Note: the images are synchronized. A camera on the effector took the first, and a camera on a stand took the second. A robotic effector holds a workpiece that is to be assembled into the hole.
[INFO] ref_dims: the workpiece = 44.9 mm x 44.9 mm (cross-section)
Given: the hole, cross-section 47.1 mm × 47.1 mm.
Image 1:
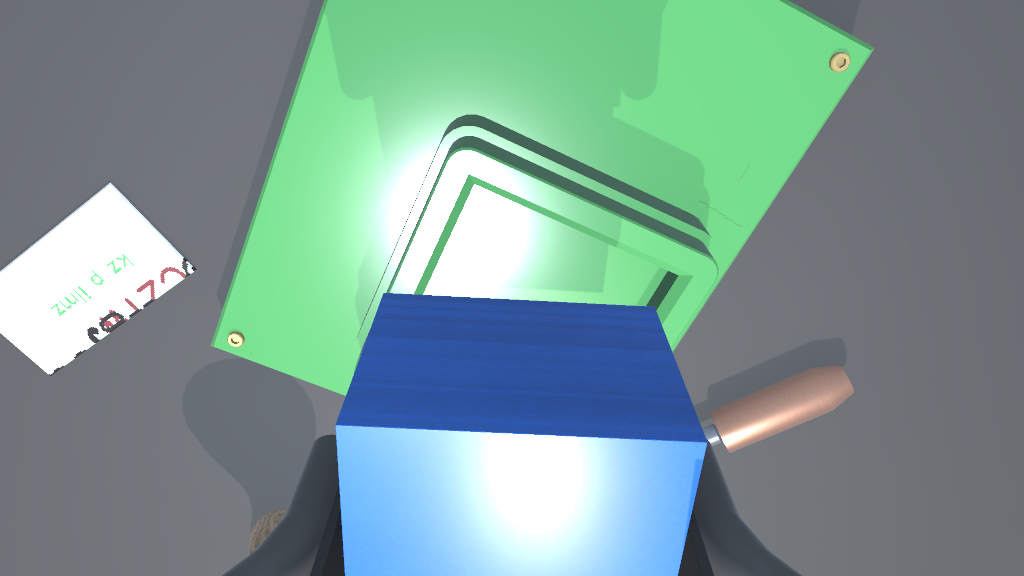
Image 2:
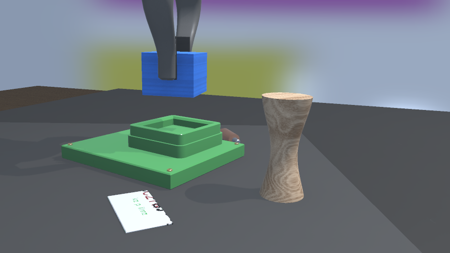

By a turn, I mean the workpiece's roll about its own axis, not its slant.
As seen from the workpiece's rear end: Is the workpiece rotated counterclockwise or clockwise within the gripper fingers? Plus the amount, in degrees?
Clockwise, 3 degrees

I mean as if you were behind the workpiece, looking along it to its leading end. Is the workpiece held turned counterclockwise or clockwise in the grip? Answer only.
Clockwise

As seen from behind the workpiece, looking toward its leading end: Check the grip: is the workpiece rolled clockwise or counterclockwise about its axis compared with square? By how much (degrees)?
Clockwise, 3 degrees

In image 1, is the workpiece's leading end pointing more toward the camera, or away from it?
Away

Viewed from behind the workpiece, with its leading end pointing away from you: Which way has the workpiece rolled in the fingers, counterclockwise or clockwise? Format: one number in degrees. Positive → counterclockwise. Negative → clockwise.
-3
